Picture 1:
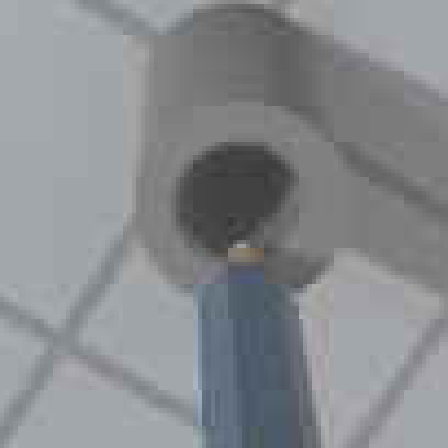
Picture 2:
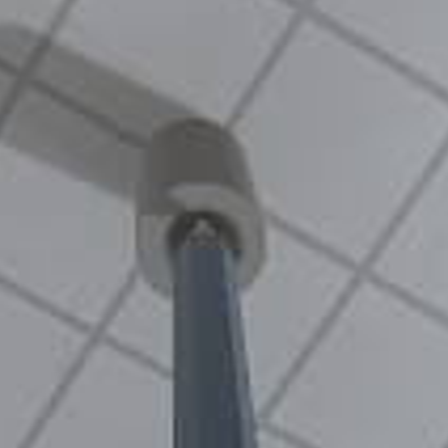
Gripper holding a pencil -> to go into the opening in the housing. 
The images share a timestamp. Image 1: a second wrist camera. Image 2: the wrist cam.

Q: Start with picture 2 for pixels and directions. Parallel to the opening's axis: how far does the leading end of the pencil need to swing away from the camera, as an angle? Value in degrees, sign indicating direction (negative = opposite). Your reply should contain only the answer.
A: 1

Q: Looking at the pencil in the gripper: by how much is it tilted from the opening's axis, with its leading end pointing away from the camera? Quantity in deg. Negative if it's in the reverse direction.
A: -1

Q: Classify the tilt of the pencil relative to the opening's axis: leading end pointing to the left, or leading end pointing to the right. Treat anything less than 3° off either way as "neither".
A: neither

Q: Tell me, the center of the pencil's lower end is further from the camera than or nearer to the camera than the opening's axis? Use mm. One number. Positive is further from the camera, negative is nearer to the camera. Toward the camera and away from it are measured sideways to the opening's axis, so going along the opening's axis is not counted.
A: -4.0

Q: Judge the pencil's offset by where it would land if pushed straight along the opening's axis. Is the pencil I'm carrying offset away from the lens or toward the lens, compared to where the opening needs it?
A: It's offset toward the lens.
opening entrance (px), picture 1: (242, 206)
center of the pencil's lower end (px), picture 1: (241, 245)
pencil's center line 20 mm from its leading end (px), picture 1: (249, 316)
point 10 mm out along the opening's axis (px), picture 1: (244, 240)
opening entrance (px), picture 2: (201, 246)
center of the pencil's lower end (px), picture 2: (201, 223)
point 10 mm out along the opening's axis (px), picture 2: (203, 267)
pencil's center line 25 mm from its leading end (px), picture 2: (205, 280)
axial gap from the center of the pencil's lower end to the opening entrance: 0.2 mm
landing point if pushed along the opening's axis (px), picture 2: (201, 222)
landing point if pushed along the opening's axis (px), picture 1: (241, 245)
